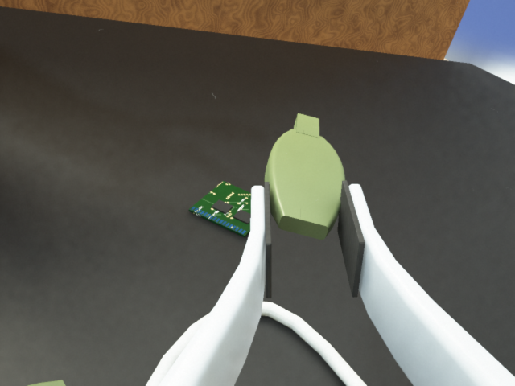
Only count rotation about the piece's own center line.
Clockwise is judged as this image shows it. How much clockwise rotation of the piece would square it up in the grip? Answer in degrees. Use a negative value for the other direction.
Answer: -14.7
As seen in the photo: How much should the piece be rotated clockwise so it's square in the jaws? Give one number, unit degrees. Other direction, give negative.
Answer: -14.7
